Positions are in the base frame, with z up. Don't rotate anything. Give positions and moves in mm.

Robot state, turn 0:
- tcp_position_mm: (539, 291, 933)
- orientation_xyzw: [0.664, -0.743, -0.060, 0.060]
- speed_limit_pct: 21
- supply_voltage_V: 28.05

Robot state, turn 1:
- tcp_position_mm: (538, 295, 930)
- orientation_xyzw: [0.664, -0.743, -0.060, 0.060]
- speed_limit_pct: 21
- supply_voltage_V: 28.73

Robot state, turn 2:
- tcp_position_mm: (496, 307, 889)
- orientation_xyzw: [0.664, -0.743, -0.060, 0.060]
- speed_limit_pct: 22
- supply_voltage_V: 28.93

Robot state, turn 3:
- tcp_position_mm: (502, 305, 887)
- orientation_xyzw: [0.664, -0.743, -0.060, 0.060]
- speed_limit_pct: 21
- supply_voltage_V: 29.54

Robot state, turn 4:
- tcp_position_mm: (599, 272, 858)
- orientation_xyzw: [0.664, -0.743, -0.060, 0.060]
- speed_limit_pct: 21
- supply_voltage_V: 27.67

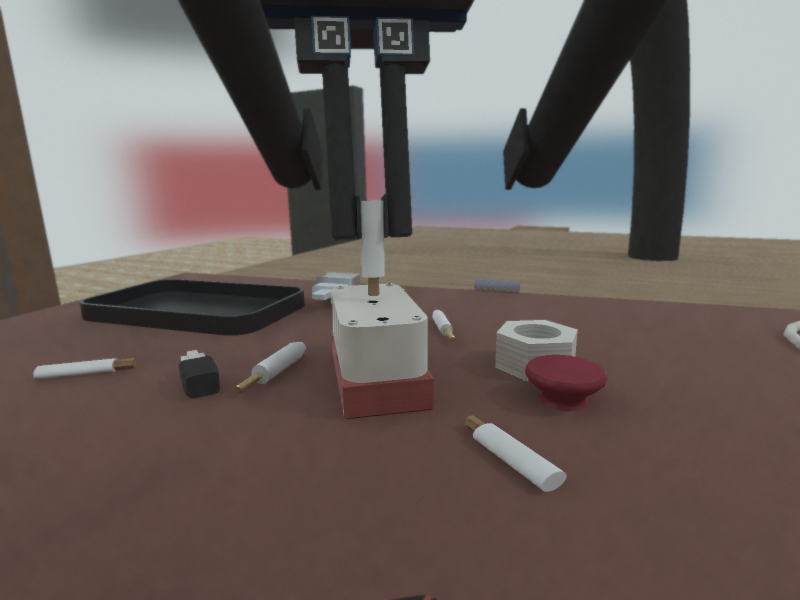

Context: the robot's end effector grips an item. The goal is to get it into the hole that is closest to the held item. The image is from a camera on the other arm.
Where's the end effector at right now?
(599, 272, 858)

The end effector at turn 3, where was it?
(502, 305, 887)

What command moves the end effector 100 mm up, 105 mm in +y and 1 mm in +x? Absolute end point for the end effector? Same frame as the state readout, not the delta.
(600, 377, 958)
